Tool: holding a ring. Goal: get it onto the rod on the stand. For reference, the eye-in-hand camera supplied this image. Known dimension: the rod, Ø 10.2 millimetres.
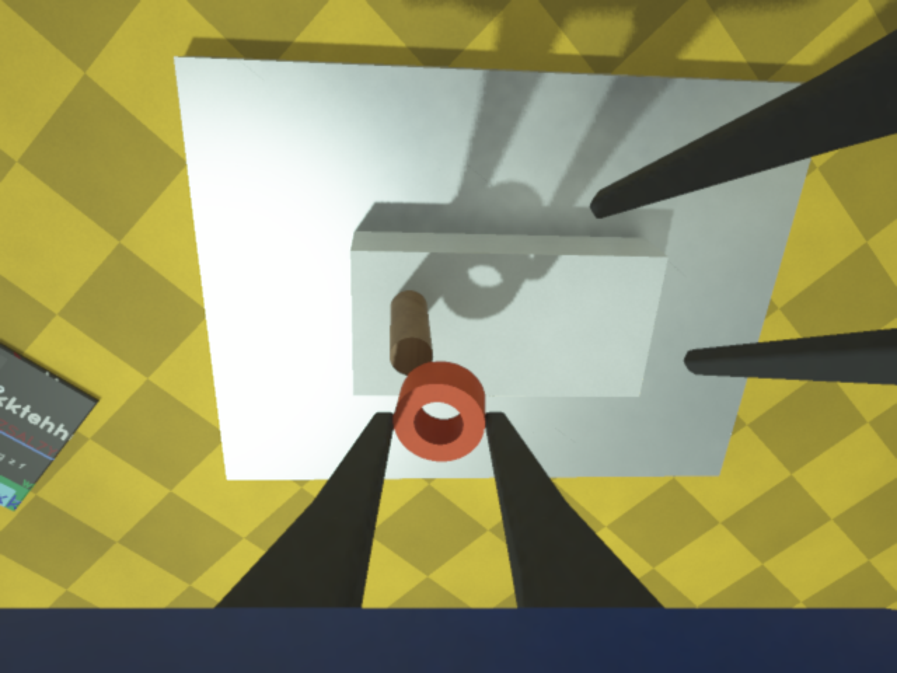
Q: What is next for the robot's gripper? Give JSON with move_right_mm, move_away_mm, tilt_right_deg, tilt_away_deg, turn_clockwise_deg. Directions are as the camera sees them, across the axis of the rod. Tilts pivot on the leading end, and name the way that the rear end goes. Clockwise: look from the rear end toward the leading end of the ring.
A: {"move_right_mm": -6.3, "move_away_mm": -10.0, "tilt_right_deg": 9, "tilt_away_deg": 1, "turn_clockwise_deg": 0}
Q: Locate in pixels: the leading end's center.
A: (442, 398)
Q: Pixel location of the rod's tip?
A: (411, 357)
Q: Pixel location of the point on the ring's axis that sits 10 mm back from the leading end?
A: (438, 422)
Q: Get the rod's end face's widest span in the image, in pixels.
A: 44 px
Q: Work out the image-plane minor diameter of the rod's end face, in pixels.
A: 38 px
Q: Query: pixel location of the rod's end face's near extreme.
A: (409, 337)
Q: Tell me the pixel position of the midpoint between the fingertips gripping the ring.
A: (439, 420)
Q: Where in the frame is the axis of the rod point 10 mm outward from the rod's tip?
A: (412, 378)
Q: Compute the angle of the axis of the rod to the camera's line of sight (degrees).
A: 28°
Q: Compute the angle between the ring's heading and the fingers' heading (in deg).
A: 13°
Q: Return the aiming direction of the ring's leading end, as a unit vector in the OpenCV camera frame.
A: [0.09, -0.42, 0.90]
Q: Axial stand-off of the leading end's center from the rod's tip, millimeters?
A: 3.3 mm
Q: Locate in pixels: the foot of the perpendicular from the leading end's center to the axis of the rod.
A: (411, 363)
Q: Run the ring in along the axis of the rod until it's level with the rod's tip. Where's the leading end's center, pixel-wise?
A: (441, 391)
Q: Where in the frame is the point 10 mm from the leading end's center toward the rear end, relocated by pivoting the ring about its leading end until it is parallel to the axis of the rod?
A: (445, 422)
